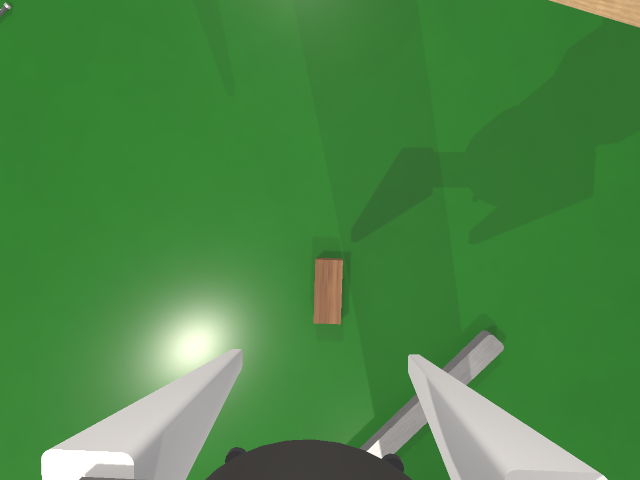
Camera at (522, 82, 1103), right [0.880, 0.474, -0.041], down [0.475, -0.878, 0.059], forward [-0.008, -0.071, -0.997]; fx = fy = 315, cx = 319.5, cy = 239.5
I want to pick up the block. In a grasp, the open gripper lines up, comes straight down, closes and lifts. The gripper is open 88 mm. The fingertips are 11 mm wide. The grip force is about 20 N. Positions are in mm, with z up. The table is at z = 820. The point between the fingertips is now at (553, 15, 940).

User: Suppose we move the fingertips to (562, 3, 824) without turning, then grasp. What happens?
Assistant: It's held firmly, and lifts cleanly.
